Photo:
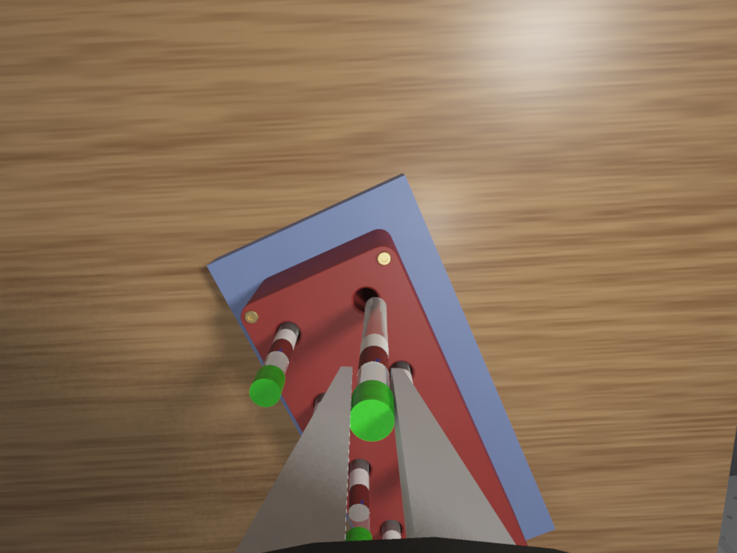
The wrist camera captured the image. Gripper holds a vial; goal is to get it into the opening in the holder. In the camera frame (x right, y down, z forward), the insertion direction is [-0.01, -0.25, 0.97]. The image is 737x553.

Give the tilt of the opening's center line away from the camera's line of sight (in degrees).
18 deg

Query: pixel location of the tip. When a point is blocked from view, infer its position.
(375, 306)

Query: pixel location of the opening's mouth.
(366, 300)

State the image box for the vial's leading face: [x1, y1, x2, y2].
[366, 297, 385, 315]

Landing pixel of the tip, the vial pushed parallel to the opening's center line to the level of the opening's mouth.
(375, 300)

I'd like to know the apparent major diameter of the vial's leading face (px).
19 px

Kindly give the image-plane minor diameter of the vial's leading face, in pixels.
18 px

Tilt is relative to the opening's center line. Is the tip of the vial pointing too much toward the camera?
No

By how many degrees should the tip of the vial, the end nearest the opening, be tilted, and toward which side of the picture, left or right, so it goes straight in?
2° to the left

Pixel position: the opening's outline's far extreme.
(366, 312)

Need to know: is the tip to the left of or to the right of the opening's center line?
Right

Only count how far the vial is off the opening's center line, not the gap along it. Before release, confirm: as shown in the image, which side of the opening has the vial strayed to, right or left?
Right

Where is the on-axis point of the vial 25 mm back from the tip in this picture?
(375, 325)
